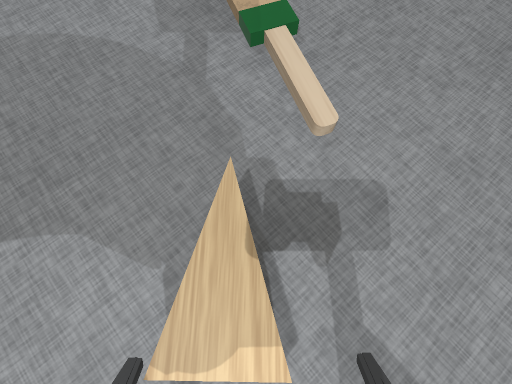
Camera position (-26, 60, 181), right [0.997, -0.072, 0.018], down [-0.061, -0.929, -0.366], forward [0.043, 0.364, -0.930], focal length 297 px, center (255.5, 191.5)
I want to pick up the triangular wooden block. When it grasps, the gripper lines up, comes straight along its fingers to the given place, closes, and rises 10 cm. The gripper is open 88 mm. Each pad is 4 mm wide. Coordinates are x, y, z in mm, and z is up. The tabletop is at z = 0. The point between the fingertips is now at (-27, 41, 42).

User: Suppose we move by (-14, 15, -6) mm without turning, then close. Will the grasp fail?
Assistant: No.

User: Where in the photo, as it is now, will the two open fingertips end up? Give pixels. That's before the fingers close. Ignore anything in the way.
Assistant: (117, 323) and (314, 319)

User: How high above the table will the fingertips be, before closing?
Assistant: 36 mm

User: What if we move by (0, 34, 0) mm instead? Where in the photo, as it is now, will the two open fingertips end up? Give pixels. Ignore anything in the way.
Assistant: (148, 274) and (341, 271)

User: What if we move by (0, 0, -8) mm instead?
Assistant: (149, 358) and (350, 354)

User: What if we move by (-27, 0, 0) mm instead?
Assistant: (76, 366) and (292, 362)

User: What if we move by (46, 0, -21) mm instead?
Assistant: (254, 346) and (435, 342)
